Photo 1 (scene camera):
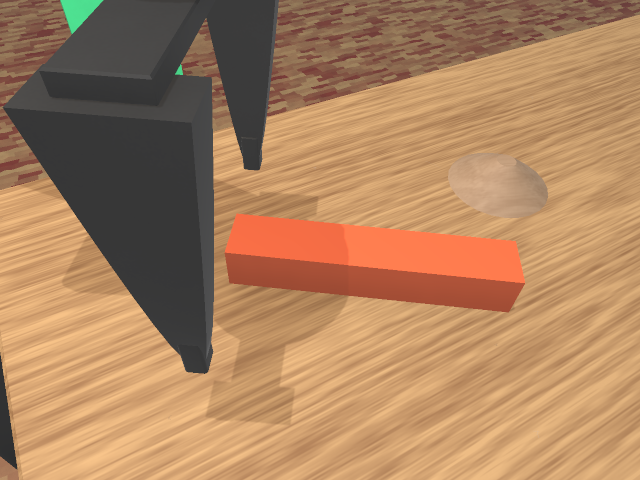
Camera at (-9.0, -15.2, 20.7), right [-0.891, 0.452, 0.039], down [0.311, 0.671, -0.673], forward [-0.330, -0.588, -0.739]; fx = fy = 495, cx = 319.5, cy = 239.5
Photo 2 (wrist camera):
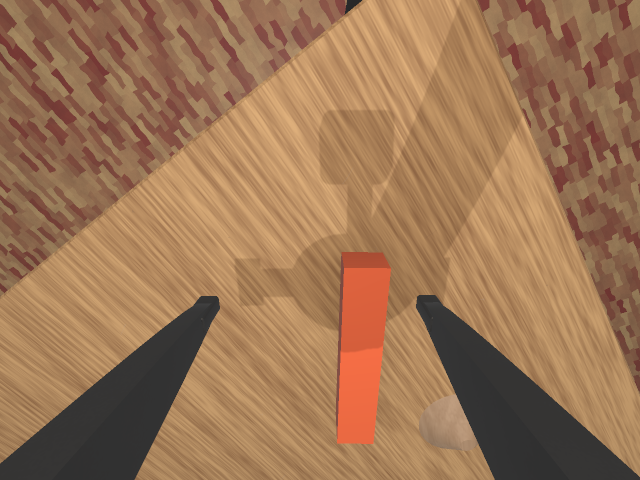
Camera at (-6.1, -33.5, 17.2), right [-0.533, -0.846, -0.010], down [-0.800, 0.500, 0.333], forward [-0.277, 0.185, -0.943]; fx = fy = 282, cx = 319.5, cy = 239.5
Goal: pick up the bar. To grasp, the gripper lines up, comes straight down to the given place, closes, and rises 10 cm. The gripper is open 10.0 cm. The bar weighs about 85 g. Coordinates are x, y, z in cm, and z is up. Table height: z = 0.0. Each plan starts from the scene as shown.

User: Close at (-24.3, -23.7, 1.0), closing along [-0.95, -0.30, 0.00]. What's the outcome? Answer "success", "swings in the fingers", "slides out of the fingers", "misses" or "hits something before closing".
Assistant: slides out of the fingers

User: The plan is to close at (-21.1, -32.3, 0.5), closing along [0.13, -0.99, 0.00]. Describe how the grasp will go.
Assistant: A finger hits the bar on the way in.

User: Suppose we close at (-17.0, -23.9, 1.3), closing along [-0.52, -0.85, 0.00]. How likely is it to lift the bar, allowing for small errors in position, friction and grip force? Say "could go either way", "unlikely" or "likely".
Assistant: unlikely

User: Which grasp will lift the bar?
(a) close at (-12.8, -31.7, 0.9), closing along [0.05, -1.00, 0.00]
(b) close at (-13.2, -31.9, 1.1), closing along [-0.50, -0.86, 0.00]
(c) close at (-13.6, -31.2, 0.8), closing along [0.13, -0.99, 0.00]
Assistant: (b)

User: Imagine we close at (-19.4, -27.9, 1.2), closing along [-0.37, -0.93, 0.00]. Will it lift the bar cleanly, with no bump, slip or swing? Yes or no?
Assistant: Yes

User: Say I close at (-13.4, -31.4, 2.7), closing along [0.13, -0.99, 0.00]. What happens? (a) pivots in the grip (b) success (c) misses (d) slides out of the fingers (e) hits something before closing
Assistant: c

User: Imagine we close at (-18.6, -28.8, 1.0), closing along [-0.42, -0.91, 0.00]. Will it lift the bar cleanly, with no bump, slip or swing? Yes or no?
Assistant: Yes

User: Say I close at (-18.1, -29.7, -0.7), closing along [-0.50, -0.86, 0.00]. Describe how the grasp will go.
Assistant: A finger hits the table on the way in.

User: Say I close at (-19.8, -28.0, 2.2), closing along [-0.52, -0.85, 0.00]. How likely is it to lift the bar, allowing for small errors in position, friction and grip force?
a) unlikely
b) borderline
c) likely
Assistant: b
